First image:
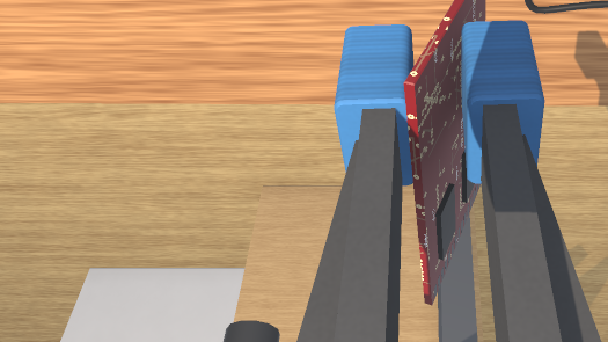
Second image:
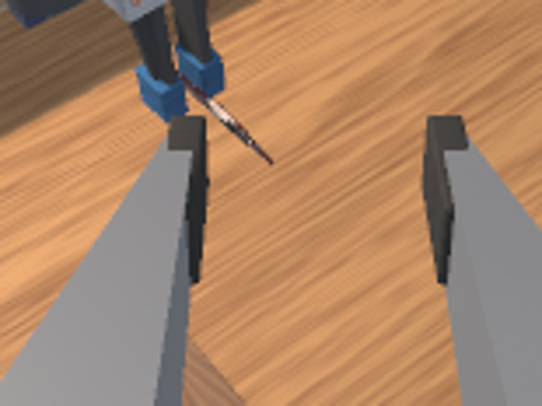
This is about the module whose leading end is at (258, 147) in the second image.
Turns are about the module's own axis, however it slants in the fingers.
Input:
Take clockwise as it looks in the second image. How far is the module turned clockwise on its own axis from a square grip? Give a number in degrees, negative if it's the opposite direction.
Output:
-21.9
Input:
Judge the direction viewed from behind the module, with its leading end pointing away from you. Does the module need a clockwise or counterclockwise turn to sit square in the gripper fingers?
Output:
Counterclockwise
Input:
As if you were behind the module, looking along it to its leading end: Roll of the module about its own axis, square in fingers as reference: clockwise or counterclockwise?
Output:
Clockwise
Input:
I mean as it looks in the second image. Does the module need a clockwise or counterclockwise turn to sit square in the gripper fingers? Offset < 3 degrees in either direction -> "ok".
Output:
Clockwise
